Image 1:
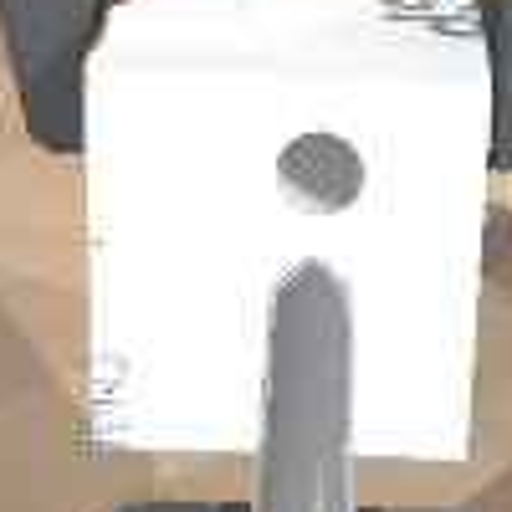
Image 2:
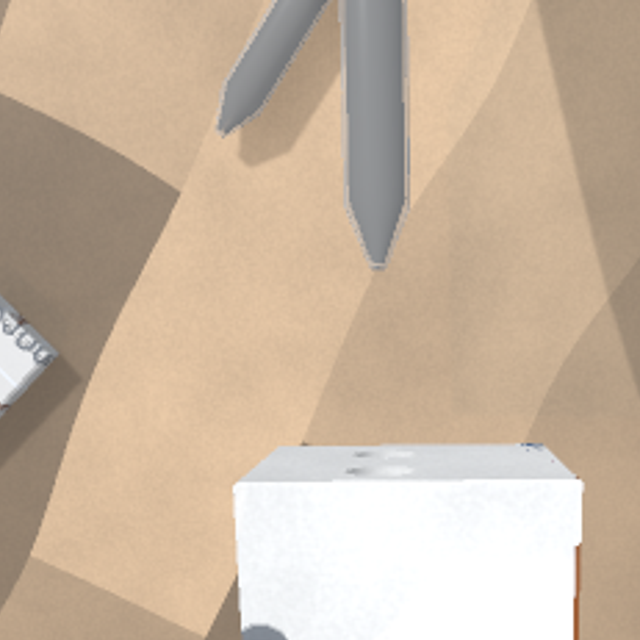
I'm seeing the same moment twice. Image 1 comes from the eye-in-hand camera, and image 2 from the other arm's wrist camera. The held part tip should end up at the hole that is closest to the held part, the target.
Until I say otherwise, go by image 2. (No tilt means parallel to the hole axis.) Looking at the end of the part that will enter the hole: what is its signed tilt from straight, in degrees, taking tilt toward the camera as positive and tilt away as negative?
10°
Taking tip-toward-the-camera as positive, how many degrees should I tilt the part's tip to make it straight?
-10 degrees
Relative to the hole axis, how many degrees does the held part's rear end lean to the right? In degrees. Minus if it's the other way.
0
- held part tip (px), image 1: (313, 263)
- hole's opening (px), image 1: (319, 174)
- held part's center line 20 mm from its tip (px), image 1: (308, 383)
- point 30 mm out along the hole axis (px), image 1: (314, 282)
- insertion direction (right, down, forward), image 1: [0.00, -0.47, 0.88]
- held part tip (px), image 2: (378, 268)
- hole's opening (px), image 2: (381, 470)
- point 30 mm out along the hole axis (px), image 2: (375, 221)
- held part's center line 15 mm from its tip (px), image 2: (375, 140)
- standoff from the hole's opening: 25 mm
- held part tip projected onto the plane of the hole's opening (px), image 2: (382, 470)
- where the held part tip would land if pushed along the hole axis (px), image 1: (318, 177)
